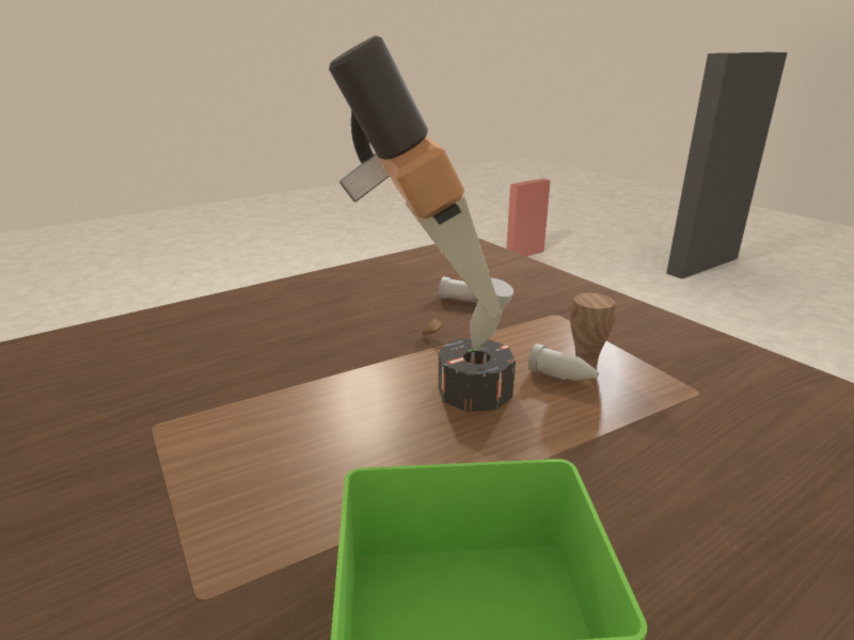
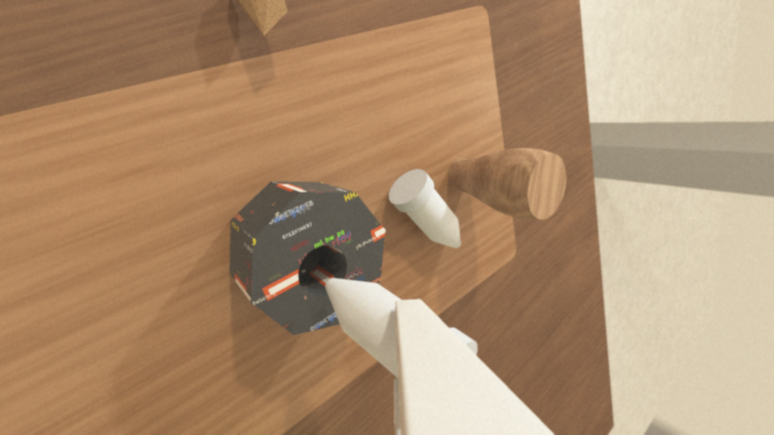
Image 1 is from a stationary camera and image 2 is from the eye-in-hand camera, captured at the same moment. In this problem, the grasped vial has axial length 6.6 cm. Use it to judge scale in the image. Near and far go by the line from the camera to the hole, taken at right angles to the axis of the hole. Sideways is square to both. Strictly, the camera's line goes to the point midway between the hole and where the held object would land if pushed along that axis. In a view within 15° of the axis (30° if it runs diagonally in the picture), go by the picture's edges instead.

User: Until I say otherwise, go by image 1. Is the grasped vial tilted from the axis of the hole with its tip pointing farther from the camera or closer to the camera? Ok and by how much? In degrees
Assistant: 8 degrees farther
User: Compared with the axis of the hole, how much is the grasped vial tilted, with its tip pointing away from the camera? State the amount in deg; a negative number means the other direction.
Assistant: 8
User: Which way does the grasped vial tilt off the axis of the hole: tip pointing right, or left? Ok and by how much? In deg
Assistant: 15 degrees left
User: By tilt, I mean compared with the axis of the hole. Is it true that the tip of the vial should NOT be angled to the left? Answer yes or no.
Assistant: yes
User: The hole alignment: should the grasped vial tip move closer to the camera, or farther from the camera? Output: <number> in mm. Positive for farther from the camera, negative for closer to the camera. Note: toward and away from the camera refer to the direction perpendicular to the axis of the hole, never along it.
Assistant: 2.2
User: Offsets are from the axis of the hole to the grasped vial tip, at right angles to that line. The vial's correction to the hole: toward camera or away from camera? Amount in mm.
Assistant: Away from camera, 2.2 mm.
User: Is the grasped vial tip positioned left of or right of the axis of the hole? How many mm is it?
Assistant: 1.9 mm left
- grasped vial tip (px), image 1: (475, 346)
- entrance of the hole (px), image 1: (476, 357)
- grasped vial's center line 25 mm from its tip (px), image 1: (483, 325)
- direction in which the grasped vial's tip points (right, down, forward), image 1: [-0.25, 0.79, 0.56]
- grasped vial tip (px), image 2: (330, 284)
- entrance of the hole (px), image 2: (323, 271)
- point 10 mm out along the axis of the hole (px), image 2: (333, 278)
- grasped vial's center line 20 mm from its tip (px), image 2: (361, 307)
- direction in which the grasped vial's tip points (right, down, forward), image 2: [-0.71, -0.36, 0.61]
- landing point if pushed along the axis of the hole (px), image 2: (318, 275)
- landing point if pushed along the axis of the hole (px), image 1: (474, 358)
